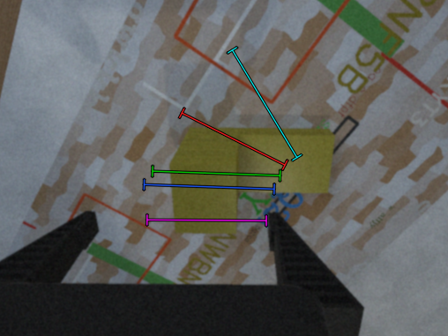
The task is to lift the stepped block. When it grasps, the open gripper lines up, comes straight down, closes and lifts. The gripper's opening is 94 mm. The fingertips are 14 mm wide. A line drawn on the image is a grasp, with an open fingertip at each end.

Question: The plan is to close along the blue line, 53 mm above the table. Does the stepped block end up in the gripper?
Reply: Yes.
